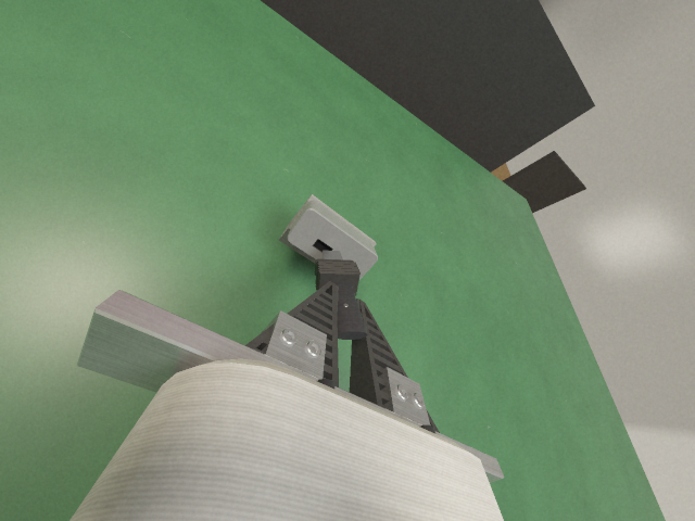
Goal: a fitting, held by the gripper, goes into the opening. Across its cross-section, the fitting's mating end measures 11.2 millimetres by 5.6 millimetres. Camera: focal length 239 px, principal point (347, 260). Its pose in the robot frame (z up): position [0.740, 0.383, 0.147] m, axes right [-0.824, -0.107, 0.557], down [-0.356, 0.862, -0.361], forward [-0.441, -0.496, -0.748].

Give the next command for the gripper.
Swing the fitting's back end 7 degrees left, pivoting on its leading end. Twist it 31 degrees clockwise, as seen from its back end. Shift the fitting 5.3 mm left and 2.8 mm towards the camera. Then guide it straight in.

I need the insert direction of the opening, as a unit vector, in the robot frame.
[-0.18, -0.82, -0.54]

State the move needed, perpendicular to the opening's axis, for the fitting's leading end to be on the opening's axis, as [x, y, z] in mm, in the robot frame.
[6.0, -0.9, -0.6]

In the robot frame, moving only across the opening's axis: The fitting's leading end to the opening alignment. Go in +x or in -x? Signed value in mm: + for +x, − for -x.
6.0

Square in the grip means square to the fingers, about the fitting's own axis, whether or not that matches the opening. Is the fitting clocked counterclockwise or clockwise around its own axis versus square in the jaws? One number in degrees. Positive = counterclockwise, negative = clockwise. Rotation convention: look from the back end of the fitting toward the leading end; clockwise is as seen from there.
31

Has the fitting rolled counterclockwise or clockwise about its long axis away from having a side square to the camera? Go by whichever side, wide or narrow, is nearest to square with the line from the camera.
Clockwise
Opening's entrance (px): (322, 247)
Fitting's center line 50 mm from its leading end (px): (343, 303)
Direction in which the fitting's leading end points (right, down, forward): [-0.18, -0.48, 0.86]
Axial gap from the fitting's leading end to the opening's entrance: 3.9 mm
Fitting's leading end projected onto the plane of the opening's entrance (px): (330, 251)
